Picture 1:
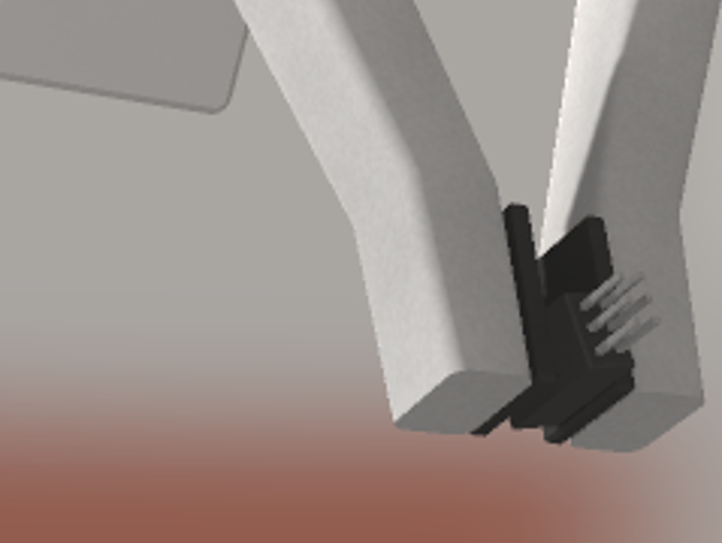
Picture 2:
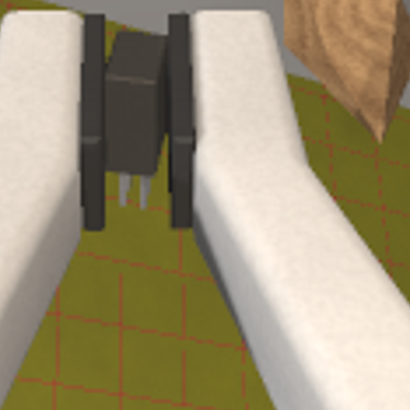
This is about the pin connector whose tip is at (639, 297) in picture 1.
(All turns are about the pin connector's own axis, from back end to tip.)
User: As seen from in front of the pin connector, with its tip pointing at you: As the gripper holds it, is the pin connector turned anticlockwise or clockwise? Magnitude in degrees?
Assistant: Anticlockwise, 10°
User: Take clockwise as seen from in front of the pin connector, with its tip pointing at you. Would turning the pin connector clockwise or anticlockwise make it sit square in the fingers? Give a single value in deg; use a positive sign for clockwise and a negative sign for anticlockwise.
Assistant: 10
